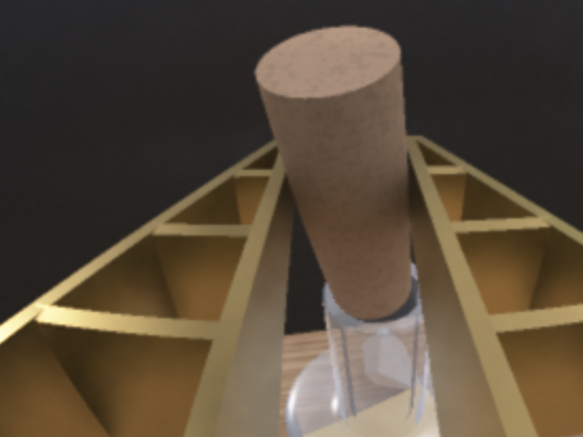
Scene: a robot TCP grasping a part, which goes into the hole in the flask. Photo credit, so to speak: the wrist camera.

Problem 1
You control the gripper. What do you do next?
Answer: Tilt the part's back end 6 degrees to the right and 8 degrees away from the viewer, pivoting on its tip. Move the part 1 mm to the right and 8 mm away from the viewer. Then push it straight in.
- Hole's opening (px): (378, 291)
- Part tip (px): (371, 286)
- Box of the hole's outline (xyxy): [337, 263, 420, 323]
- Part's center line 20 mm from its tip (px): (353, 198)
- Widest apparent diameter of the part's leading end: 79 px
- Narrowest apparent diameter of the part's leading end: 63 px
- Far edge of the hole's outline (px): (377, 263)
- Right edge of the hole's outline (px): (420, 290)
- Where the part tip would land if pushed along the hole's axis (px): (372, 325)
